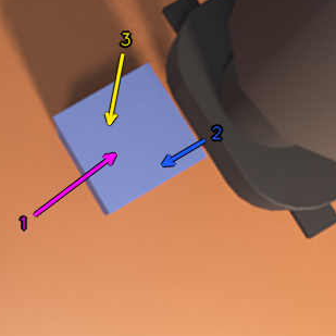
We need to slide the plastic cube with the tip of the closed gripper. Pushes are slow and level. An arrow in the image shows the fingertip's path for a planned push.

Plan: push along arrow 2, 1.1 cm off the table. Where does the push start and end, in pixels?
From (203, 141) to (163, 164)

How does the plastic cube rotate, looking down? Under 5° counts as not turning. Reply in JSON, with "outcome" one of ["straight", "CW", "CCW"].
{"outcome": "CW"}
